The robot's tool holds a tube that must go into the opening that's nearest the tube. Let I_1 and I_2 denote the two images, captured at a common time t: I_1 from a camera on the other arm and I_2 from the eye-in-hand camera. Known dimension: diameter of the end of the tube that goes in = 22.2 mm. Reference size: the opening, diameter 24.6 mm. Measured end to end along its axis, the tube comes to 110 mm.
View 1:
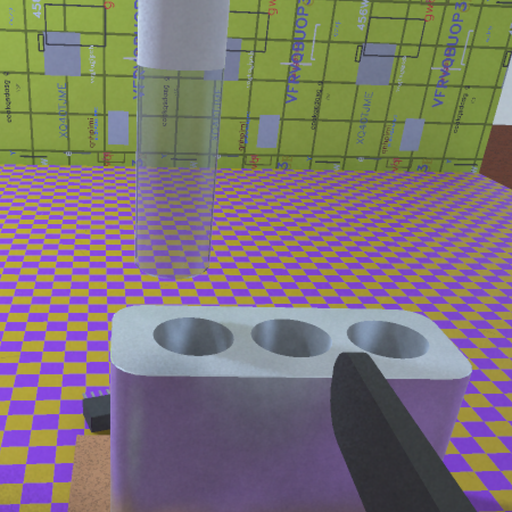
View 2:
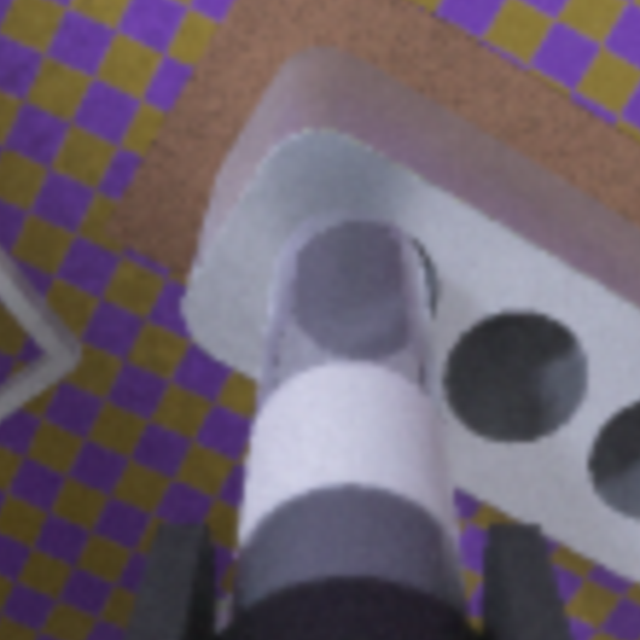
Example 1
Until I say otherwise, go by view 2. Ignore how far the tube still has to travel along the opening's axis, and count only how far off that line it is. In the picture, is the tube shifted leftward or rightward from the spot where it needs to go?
It's shifted leftward.
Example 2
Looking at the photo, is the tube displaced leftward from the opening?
Yes
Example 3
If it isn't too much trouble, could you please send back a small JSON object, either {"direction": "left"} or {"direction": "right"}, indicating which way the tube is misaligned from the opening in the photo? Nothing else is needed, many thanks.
{"direction": "left"}
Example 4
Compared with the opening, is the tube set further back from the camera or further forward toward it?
Further forward
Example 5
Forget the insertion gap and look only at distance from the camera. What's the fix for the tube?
Move it away from the camera.
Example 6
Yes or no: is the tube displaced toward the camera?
Yes
